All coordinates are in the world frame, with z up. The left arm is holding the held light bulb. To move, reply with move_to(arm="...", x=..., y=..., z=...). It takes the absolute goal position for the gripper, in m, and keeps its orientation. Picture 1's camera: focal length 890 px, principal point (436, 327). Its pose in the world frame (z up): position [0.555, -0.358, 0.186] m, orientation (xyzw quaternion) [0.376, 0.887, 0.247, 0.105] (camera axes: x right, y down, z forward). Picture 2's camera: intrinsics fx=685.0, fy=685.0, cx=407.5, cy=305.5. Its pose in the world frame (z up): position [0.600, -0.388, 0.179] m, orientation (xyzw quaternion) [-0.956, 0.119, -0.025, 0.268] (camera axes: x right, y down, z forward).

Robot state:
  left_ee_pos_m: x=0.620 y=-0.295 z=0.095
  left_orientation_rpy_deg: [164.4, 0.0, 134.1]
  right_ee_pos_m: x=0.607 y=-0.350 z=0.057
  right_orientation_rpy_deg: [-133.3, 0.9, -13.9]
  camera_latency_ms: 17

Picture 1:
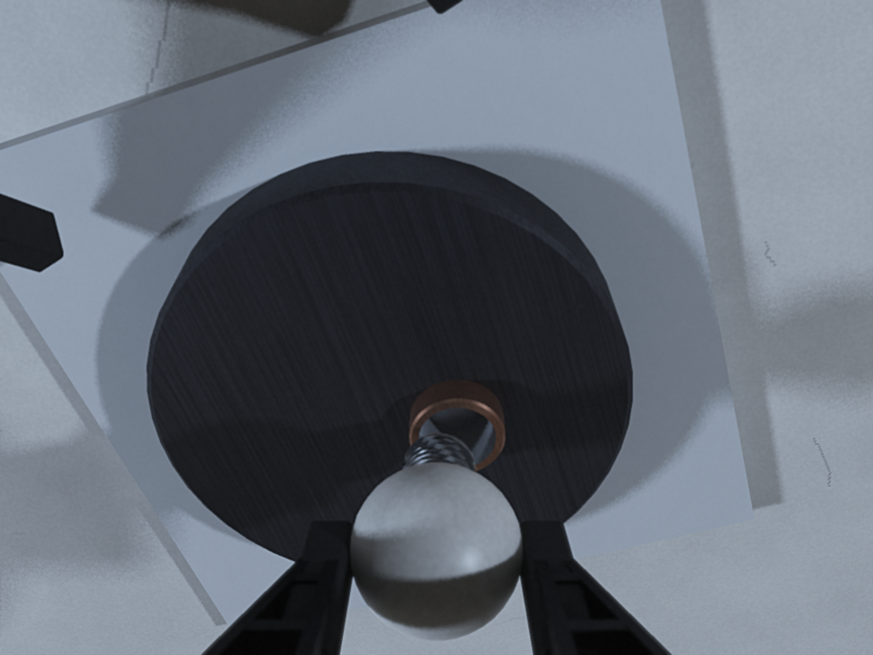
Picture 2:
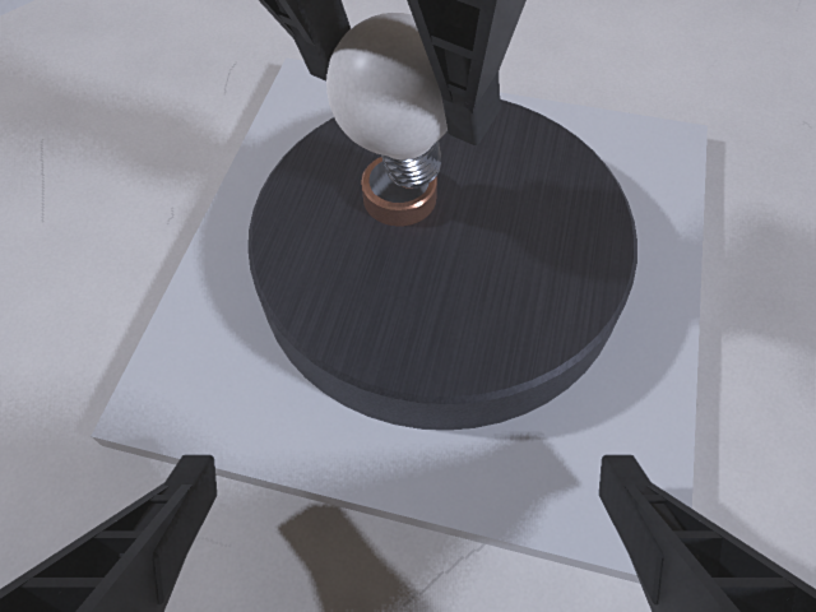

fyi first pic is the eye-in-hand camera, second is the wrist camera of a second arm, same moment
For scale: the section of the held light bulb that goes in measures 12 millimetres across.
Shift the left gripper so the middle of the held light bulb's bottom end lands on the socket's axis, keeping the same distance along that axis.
move_to(arm="left", x=0.617, y=-0.293, z=0.095)
